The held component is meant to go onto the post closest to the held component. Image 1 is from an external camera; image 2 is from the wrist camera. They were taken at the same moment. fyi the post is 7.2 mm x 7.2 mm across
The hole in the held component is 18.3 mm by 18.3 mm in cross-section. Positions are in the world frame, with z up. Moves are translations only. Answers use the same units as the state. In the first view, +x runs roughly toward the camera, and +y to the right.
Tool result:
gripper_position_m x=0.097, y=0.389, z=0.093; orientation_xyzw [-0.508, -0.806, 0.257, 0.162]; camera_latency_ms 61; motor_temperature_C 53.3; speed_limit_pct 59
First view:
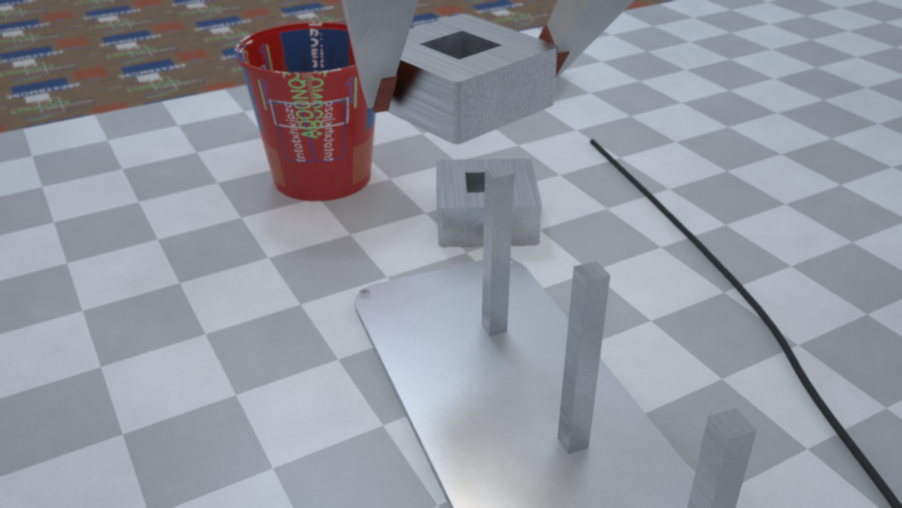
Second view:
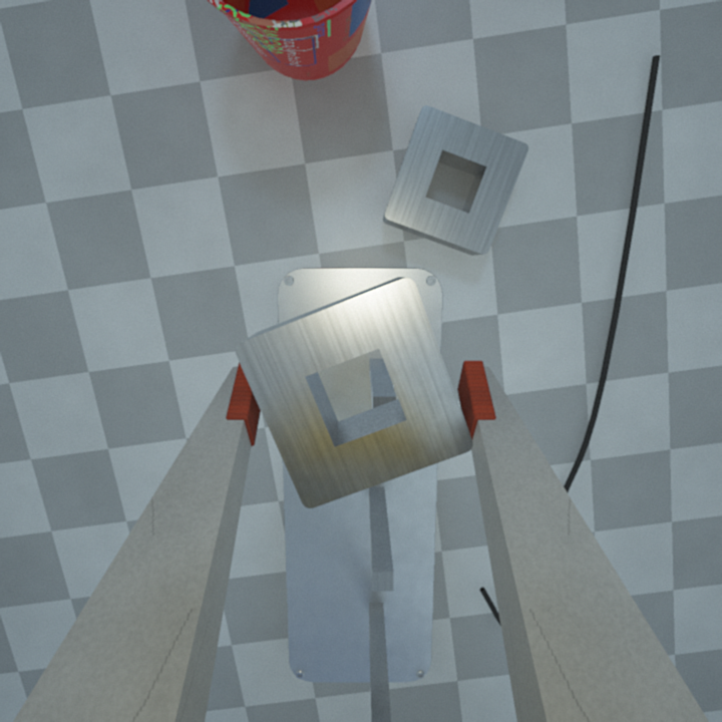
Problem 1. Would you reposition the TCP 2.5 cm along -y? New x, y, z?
x=0.097, y=0.364, z=0.093
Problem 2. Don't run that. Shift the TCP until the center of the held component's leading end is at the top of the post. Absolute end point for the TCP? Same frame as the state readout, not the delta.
x=0.106, y=0.403, z=0.074
